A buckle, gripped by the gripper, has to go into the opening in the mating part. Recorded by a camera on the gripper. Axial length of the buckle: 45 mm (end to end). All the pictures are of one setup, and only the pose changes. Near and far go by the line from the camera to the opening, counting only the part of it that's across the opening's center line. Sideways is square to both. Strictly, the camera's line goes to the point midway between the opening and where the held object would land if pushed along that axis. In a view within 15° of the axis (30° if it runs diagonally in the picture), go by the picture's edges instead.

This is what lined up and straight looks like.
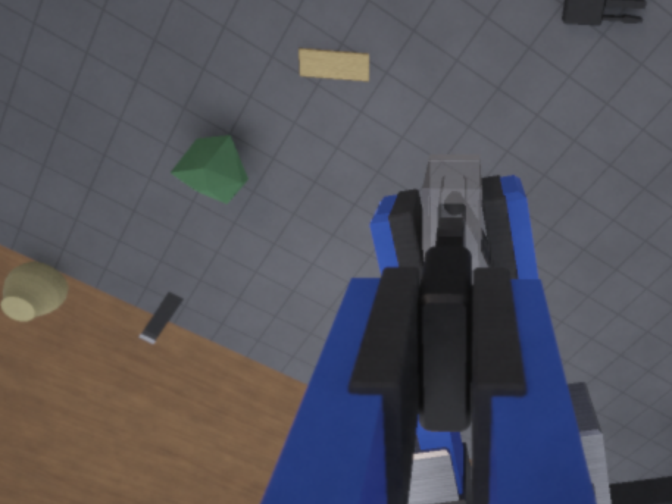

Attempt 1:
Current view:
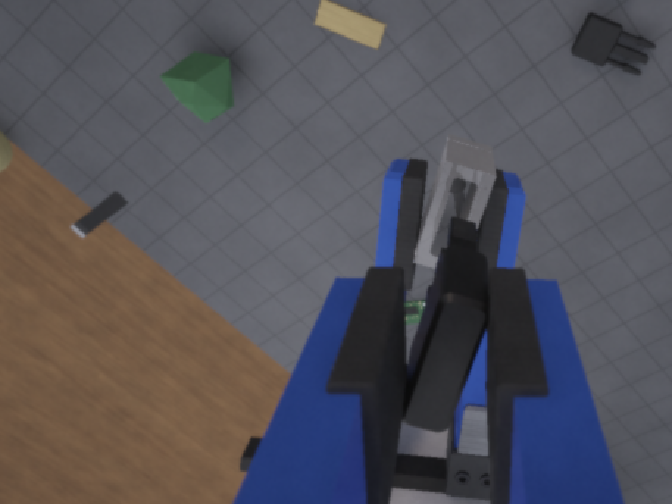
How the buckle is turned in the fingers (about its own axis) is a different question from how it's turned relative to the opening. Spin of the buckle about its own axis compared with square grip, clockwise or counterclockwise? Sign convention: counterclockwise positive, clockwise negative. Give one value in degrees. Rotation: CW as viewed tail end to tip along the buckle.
-17

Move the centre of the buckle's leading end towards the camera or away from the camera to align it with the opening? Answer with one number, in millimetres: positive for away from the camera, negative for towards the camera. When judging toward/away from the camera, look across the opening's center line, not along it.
0
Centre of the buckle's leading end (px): (450, 258)
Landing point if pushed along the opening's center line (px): (453, 220)

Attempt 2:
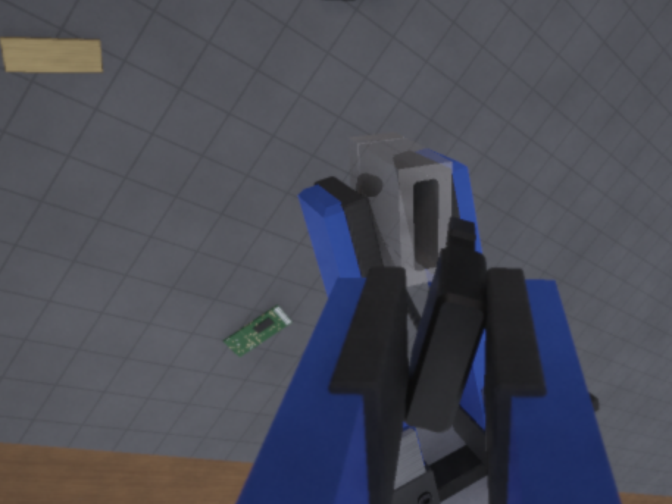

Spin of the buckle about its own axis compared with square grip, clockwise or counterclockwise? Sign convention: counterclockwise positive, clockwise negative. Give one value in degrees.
-15

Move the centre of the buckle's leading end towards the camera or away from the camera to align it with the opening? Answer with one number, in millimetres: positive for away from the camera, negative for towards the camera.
-4
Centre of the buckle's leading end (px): (450, 258)
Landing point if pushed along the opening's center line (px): (429, 242)

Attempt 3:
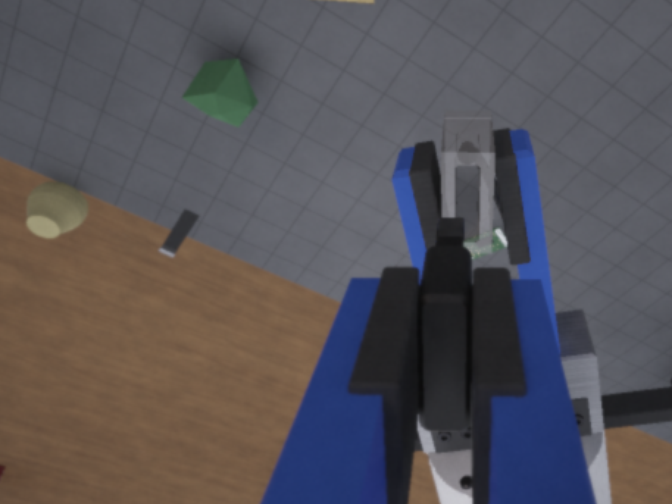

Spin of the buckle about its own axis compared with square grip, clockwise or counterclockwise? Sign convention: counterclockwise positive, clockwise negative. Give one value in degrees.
0

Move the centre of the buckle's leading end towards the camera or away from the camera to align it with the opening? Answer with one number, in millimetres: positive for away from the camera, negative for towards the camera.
0
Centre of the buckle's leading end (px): (451, 258)
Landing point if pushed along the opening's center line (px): (453, 204)

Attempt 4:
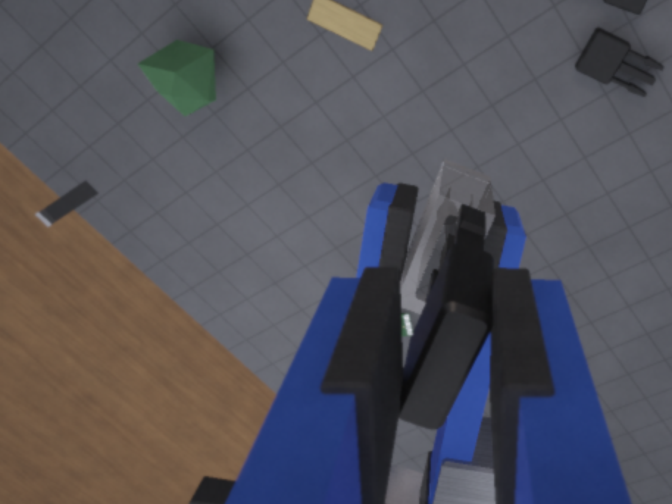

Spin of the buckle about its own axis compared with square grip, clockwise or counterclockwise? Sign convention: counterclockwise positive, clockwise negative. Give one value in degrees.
-21

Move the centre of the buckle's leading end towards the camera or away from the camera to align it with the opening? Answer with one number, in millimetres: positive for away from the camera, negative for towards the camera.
6
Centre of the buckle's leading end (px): (457, 245)
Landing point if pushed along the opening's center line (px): (457, 240)

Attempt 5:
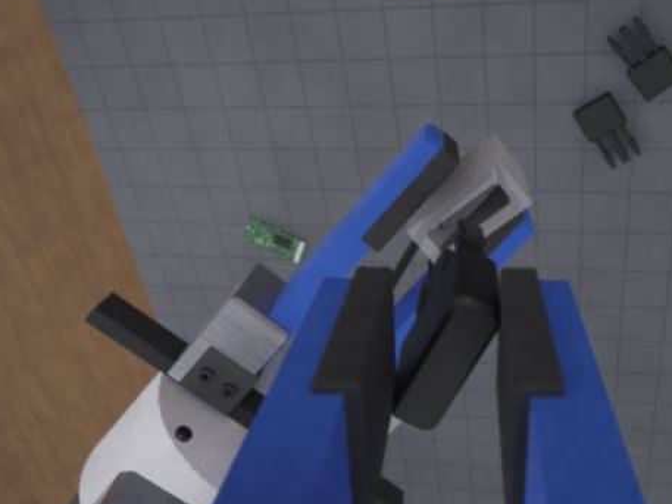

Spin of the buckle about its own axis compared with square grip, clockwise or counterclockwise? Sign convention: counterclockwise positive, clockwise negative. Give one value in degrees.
-28

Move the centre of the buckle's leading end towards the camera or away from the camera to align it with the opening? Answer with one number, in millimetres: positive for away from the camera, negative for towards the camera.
-3
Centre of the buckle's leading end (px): (451, 258)
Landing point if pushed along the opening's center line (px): (452, 228)

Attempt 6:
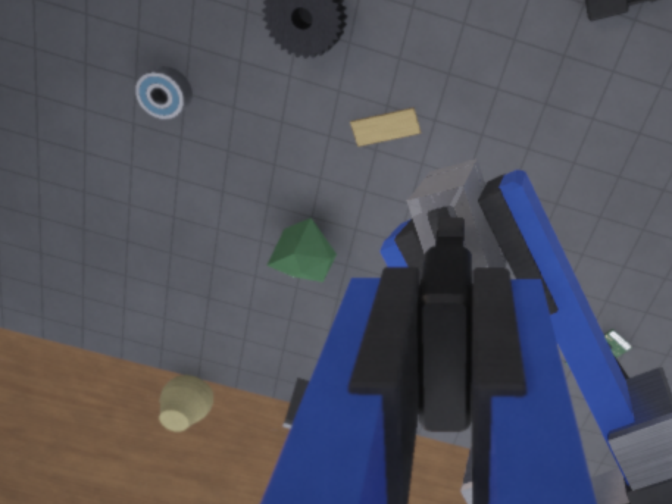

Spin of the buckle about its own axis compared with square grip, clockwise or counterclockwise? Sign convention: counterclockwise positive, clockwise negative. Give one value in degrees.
0

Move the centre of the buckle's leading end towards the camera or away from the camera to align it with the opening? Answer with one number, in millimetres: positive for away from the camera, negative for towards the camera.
0
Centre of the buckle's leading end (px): (451, 258)
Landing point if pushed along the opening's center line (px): (453, 254)

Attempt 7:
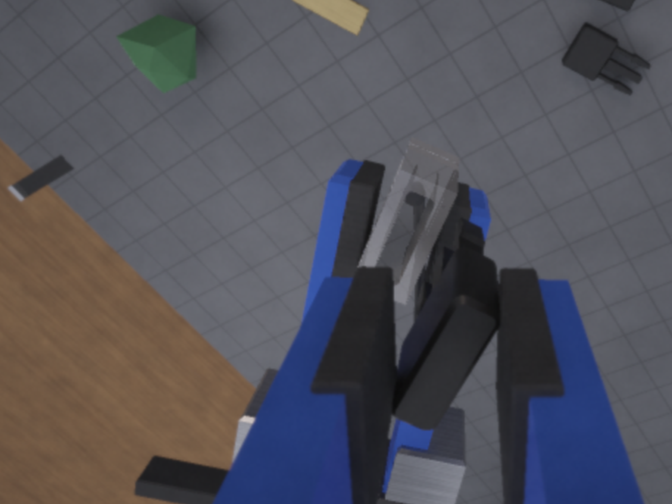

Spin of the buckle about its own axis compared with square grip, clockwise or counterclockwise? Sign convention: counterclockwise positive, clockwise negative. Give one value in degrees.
-27

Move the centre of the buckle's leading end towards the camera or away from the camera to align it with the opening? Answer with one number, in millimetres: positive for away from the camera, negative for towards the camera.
-3
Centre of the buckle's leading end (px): (451, 258)
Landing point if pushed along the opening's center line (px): (451, 258)
